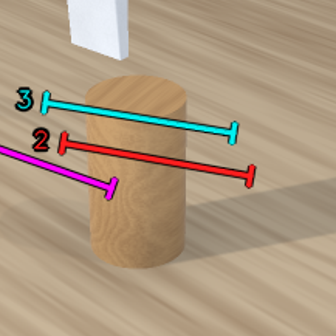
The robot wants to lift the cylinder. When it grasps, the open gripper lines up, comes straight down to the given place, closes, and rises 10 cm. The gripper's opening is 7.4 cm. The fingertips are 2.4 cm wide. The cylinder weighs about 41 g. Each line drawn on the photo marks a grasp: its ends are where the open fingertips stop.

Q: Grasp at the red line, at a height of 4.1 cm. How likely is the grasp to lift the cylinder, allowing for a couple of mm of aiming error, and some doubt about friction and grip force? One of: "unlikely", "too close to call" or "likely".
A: likely
